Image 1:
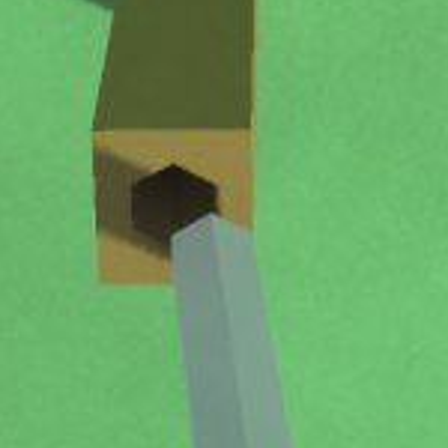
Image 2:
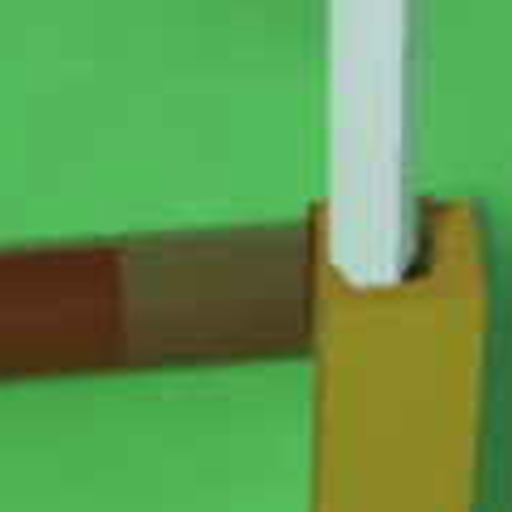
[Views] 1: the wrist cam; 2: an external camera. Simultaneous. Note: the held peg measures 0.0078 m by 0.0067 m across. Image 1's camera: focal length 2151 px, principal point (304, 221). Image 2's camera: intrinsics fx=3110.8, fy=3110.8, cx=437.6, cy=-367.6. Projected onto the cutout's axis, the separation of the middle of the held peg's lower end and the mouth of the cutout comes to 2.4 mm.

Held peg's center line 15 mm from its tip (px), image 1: (226, 346)
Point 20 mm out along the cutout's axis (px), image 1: (162, 324)
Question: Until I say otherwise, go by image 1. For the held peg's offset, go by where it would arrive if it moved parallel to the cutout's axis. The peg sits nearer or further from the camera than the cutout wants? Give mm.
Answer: Further, 3 mm.
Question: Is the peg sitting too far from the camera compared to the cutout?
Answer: Yes
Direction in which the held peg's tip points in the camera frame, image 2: [-0.02, 0.79, 0.61]
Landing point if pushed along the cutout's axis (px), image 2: (371, 276)
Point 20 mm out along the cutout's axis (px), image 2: (409, 85)
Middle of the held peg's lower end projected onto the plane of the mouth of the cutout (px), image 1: (212, 239)
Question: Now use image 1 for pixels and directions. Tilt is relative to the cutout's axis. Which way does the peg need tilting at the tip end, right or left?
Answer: Right
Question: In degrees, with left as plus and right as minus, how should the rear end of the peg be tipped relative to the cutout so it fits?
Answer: +6°
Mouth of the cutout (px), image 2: (400, 251)
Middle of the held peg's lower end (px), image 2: (372, 257)
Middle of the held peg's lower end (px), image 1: (211, 252)
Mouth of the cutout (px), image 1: (173, 208)
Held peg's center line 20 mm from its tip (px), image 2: (374, 105)
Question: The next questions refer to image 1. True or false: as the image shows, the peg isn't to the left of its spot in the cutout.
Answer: True
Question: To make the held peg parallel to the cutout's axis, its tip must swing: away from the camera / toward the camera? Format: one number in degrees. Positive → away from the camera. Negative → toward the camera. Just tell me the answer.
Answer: 1
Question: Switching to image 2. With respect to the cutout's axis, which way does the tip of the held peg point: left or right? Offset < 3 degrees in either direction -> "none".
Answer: none
